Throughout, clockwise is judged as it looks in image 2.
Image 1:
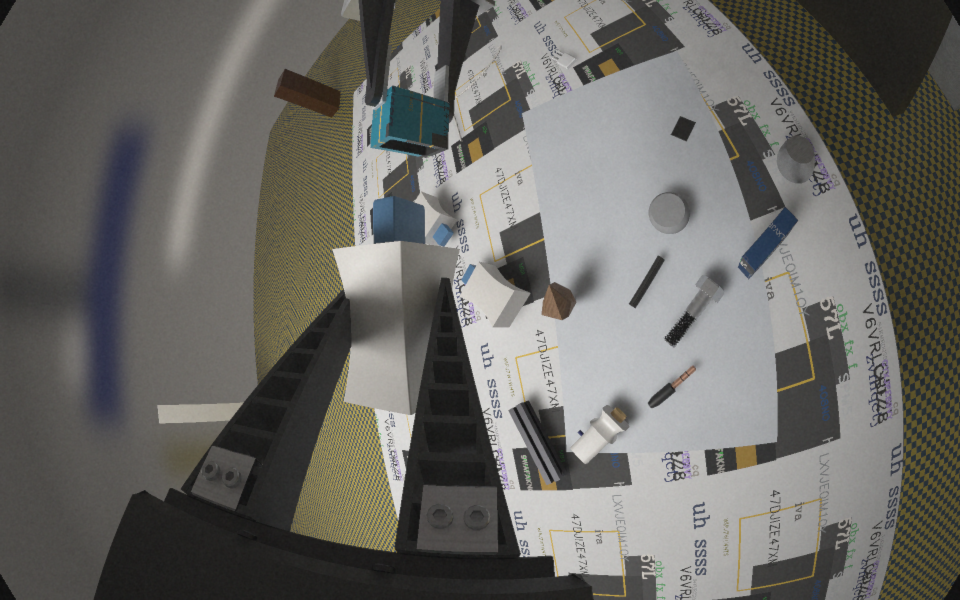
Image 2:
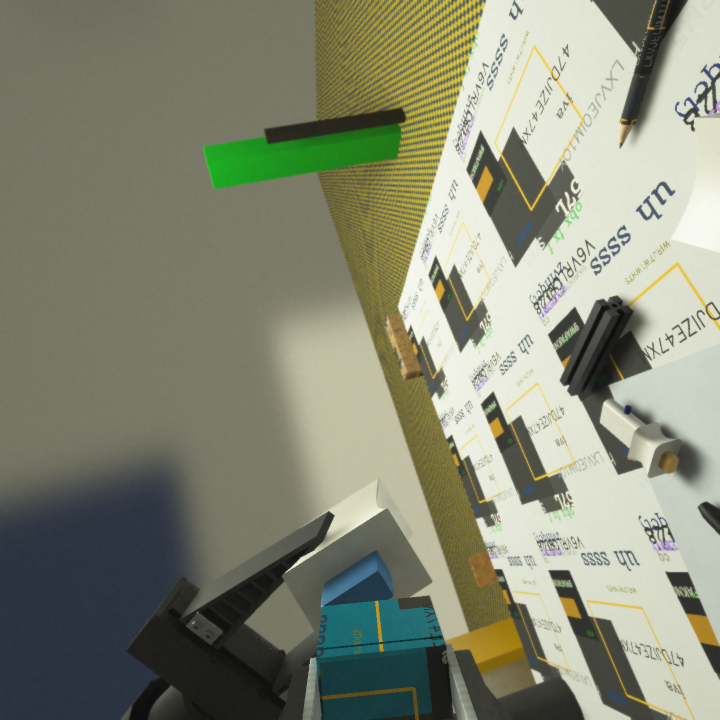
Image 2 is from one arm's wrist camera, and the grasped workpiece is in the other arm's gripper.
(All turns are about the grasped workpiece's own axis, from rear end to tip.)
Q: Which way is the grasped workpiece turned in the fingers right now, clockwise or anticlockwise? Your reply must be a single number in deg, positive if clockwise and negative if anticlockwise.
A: 20.7
